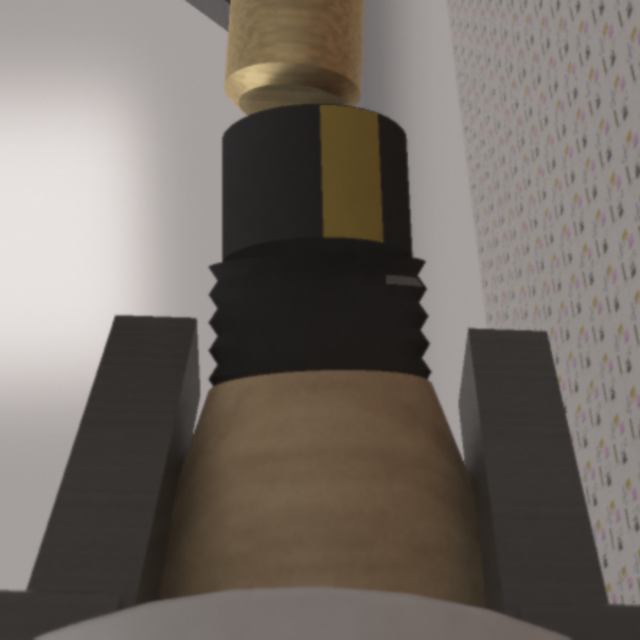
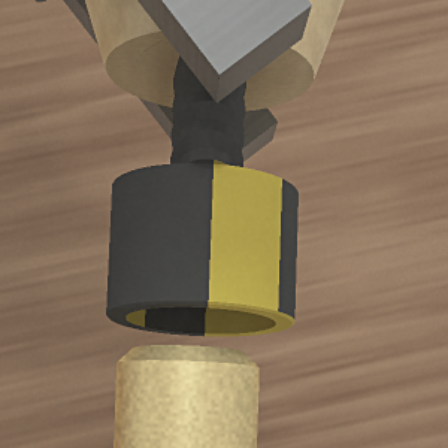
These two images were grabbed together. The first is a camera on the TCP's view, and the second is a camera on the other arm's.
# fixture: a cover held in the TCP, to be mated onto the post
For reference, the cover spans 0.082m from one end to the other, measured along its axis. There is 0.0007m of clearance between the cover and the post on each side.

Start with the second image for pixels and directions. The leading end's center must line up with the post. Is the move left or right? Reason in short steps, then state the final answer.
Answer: Leading end at (200, 321), post at (188, 350)
Gap along the axis ≈ 3.9 mm
Pushed straight on, it lands at (199, 352)
Its miss has a component of 10.9 px right
Scale that way ≈ 8.1 px/mm
Offset = 10.9 / 8.1 = 1.3 mm
Answer: Left
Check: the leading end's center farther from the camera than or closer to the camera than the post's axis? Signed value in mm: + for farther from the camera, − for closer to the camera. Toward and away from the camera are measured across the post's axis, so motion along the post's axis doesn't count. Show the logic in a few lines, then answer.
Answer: The second image: leading end at (200, 321), post at (188, 350)
The first image: leading end at (314, 140), post at (291, 106)
Let g be the gap along the axis, d the offset away from the second image's camera, and s the offset to the right in the second image
s ≈ 1.3 mm
In the second image it looks 3.6 mm out along the axis: 1.0 g - 0.08 d = 3.6
In the first image it looks 3.2 mm across the axis (right is positive): 1.0 d + 0.05 s = 3.2
Solving: g = 3.9 mm, d = 3.1 mm
Answer: 3.1
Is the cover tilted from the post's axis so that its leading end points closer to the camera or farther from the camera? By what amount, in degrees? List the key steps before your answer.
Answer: Leading end at (200, 321)
20 mm back along its center line: (206, 166)
If it were straight, that would be at (206, 162)
The difference has a component of 2.7 px farther from the camera
At about 1.96 px/mm, that's 2.7 / 1.96 = 1.4 mm
Its back end leans asin(1.4 / 20) = 4° that way, so its leading end points closer to the camera
Answer: Closer, 4 deg
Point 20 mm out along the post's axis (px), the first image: (283, 257)
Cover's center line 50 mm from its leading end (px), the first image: (325, 544)
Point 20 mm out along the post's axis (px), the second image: (194, 187)
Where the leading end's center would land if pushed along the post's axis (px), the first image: (316, 112)
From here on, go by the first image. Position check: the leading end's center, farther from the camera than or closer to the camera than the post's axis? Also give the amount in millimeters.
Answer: Farther, 1.2 mm
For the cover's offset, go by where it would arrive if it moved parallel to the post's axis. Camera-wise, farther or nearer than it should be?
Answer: Farther
